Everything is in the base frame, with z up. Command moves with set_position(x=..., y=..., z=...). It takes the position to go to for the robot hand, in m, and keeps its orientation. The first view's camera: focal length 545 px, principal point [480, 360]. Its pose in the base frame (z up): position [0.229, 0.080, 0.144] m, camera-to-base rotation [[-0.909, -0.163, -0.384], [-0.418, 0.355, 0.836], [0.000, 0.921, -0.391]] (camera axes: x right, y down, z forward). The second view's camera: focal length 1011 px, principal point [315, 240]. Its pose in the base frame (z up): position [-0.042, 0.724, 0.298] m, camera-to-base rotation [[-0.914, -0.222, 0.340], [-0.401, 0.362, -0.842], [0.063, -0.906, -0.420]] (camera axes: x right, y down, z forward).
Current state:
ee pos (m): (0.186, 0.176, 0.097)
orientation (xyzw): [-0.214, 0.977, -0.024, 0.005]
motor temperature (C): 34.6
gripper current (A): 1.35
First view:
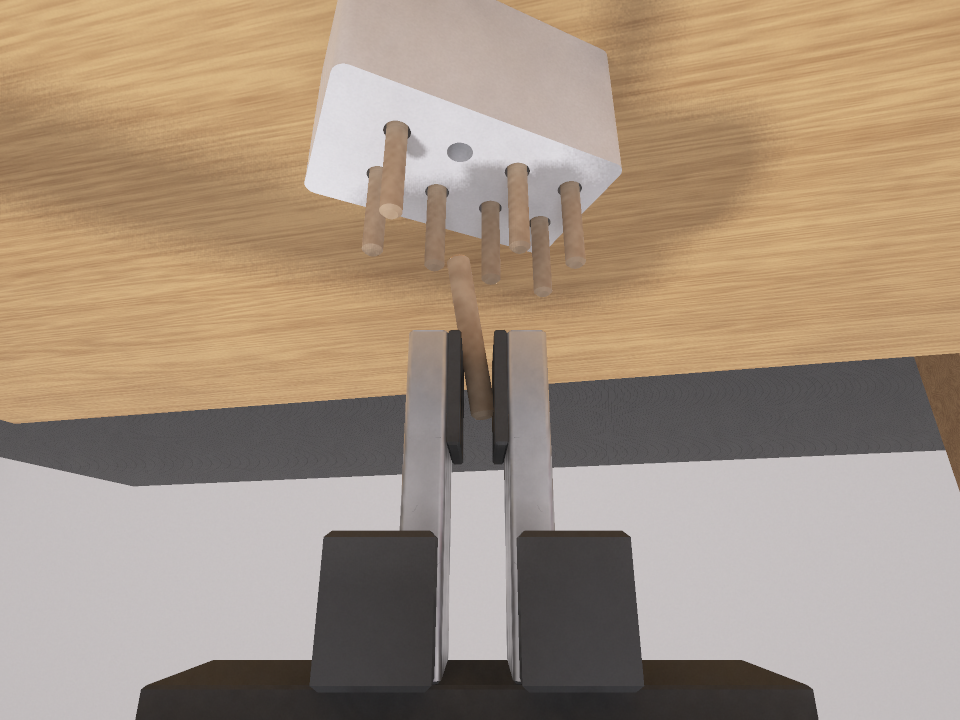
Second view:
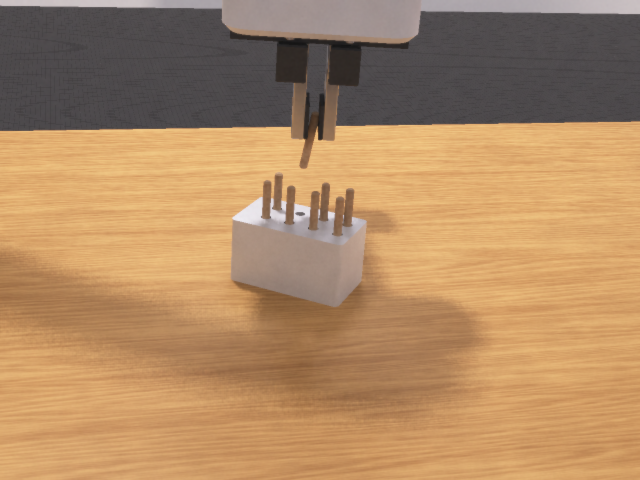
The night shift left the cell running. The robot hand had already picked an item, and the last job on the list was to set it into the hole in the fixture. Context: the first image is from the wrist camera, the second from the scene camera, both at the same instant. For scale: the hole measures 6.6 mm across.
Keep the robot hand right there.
set_position(x=0.186, y=0.176, z=0.097)
